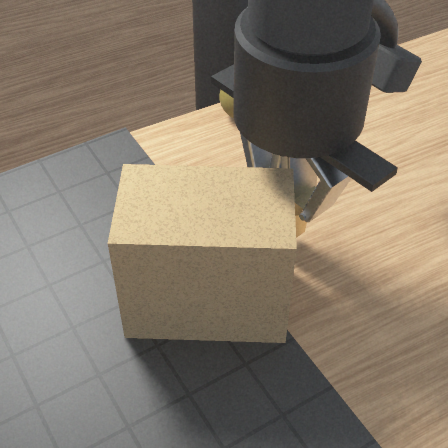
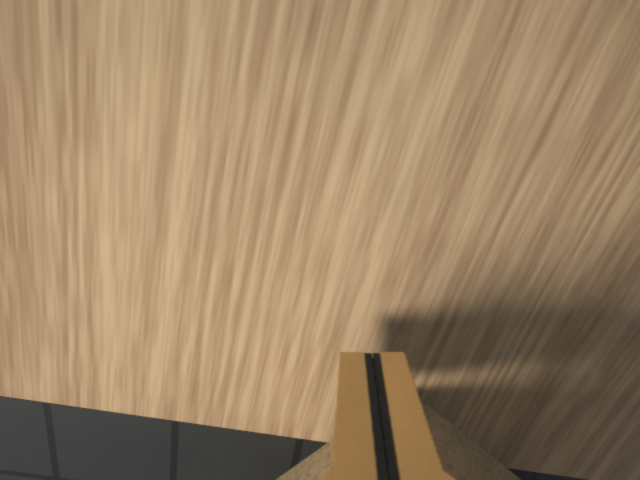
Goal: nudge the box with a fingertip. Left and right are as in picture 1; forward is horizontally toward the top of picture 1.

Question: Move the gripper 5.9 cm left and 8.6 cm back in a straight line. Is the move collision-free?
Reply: No.
